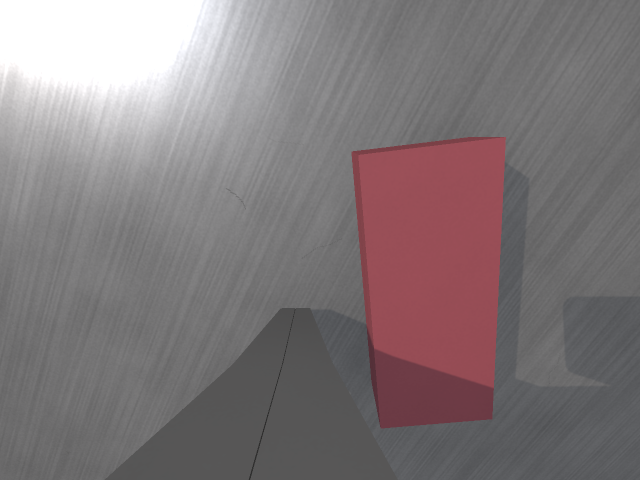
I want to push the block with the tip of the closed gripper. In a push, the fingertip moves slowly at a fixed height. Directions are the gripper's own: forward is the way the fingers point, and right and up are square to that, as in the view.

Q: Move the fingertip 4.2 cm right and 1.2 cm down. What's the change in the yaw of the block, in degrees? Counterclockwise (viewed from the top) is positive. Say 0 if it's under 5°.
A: 30

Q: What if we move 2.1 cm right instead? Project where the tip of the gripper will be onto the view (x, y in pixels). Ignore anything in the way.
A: (359, 326)
